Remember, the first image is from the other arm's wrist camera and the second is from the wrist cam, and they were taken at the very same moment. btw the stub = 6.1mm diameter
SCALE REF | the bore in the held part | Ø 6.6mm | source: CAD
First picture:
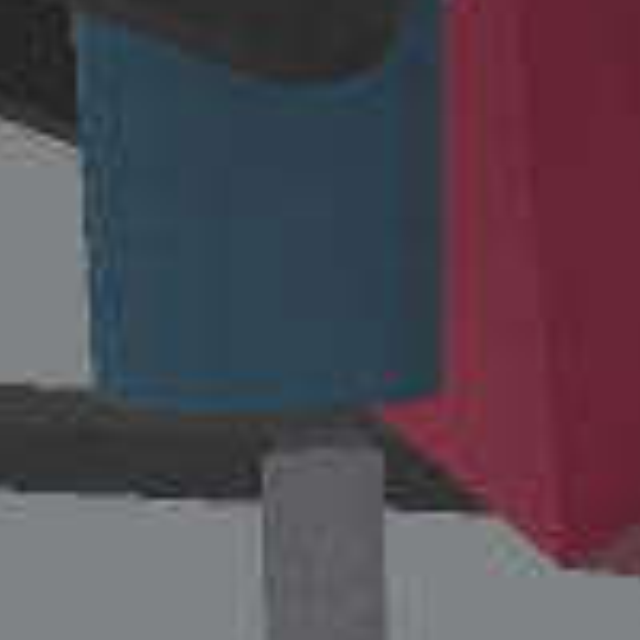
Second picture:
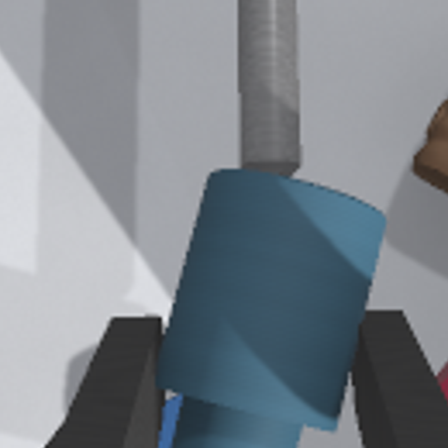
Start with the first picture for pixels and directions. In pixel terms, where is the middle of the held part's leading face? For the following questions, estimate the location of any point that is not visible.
(269, 394)
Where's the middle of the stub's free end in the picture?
(321, 434)
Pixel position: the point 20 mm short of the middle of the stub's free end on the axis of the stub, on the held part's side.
(314, 28)
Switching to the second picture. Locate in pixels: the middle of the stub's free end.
(270, 178)
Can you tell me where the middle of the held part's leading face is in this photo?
(297, 197)
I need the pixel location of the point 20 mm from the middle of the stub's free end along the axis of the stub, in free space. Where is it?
(275, 381)
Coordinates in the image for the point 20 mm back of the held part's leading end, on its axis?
(245, 400)
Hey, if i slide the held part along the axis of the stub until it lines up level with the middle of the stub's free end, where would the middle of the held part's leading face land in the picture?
(297, 172)
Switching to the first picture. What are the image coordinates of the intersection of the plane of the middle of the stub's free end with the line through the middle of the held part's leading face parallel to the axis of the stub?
(270, 443)
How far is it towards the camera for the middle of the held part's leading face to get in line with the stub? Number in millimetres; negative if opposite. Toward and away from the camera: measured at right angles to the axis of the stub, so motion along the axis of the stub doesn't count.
+2.6
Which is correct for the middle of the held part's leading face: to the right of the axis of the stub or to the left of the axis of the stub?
left
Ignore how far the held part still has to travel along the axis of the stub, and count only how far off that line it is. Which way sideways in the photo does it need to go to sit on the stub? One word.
right
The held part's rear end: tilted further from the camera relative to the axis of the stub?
no
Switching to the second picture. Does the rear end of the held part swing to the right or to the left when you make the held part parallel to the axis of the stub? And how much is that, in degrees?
right, 16°
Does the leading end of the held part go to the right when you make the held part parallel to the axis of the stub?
no
